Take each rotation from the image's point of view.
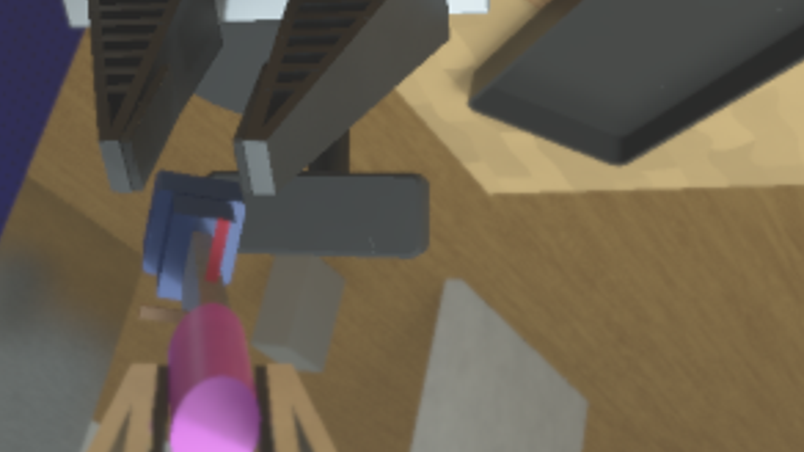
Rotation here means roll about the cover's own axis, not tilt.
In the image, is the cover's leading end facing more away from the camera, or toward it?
away

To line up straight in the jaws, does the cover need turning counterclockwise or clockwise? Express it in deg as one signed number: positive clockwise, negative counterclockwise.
-11
